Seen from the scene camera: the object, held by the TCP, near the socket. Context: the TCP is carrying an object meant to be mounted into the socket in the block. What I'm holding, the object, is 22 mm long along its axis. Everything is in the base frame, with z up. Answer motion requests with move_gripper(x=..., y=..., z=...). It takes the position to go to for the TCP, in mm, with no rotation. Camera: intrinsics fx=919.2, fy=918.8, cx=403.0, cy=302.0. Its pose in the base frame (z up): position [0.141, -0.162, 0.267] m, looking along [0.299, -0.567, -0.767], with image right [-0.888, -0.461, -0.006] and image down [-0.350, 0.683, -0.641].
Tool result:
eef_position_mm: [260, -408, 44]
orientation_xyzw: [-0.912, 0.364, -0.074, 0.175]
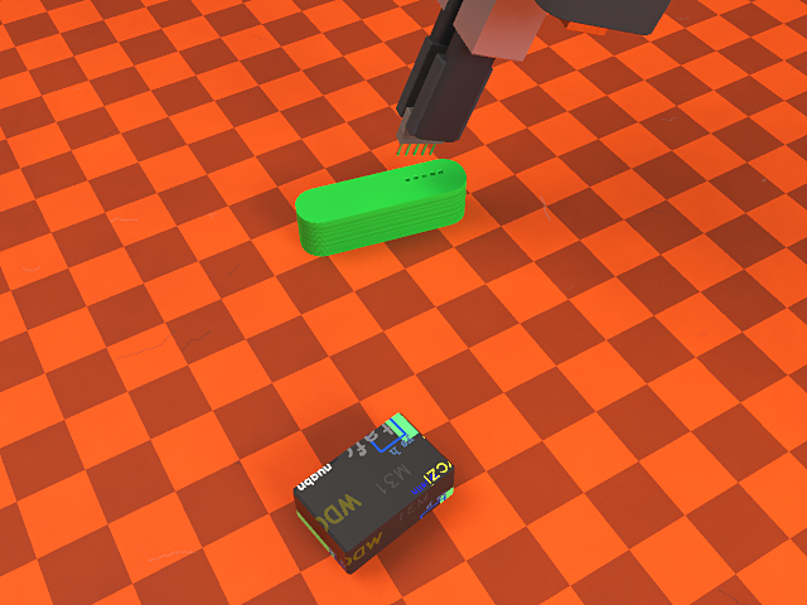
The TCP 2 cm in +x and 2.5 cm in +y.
move_gripper(x=280, y=-383, z=44)
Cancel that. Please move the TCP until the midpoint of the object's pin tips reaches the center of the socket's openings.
move_gripper(x=256, y=-410, z=33)
